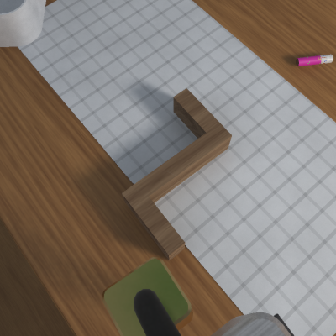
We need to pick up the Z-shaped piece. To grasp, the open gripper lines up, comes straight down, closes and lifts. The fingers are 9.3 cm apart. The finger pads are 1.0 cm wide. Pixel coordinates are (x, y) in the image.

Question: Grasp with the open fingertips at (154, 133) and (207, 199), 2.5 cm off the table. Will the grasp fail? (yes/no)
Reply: no
